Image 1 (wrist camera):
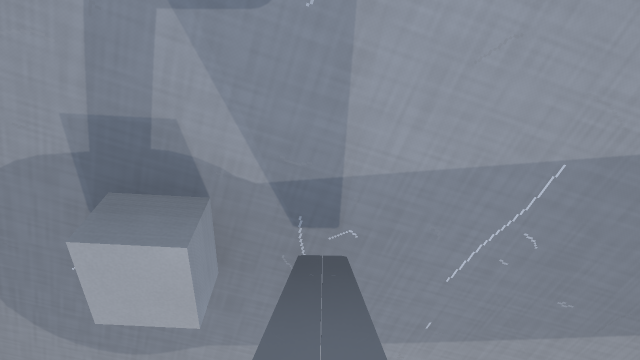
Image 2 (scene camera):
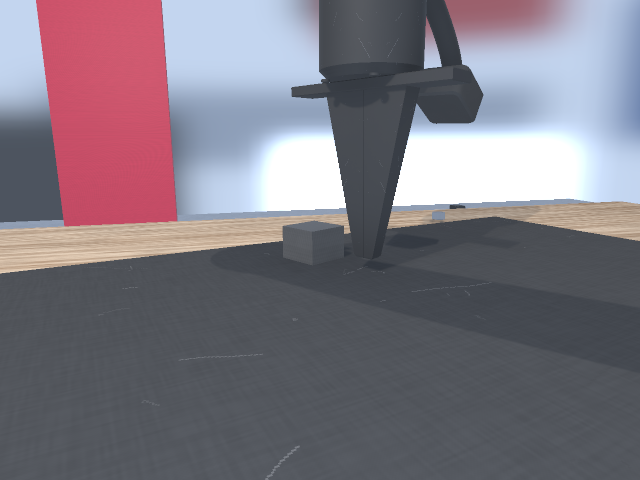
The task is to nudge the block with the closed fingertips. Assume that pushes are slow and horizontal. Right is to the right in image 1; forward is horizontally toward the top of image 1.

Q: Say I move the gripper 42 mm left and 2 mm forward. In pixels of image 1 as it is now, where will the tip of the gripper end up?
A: (177, 256)

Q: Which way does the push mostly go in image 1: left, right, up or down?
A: left

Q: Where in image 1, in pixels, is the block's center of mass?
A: (153, 259)

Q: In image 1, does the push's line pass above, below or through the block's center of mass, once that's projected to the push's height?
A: Through it

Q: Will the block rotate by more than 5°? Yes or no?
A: No
